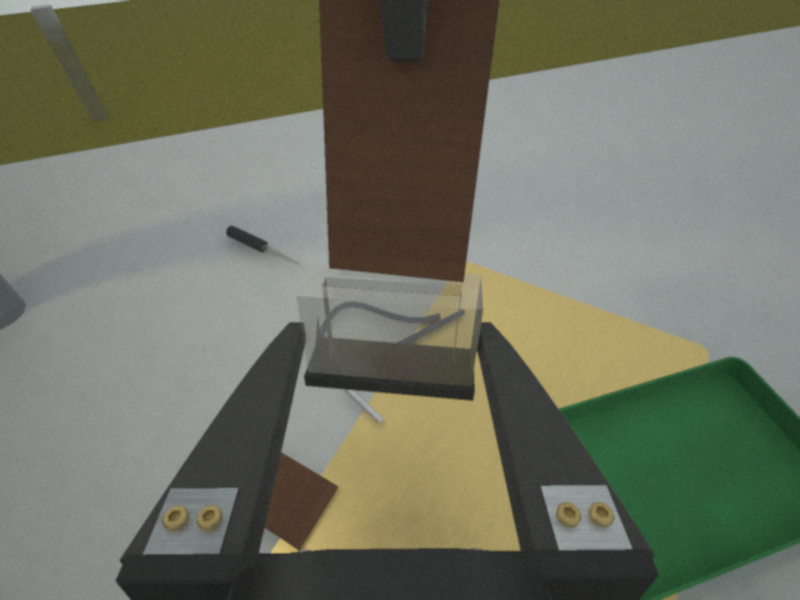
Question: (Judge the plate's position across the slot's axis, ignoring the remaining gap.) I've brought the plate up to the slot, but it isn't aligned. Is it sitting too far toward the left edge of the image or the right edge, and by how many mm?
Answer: The right edge, 1.6 mm

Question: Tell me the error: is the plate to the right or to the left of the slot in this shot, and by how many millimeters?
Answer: To the right, 1.6 millimeters

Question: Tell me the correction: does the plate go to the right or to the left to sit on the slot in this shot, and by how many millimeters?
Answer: To the left, 1.6 millimeters

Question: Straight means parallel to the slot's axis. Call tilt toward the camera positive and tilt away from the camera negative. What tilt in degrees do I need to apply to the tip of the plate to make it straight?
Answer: -8°

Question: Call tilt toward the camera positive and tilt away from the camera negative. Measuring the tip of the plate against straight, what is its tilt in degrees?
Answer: +8°

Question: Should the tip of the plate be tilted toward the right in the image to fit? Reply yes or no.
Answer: yes

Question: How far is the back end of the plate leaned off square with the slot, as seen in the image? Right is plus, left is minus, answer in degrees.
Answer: 2°

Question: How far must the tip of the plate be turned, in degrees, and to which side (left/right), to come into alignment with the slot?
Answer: 2 degrees, right

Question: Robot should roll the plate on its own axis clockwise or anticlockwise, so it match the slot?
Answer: anticlockwise

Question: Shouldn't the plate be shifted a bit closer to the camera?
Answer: Yes

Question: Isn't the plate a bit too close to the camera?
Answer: No

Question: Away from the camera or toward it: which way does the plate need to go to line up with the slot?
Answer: toward
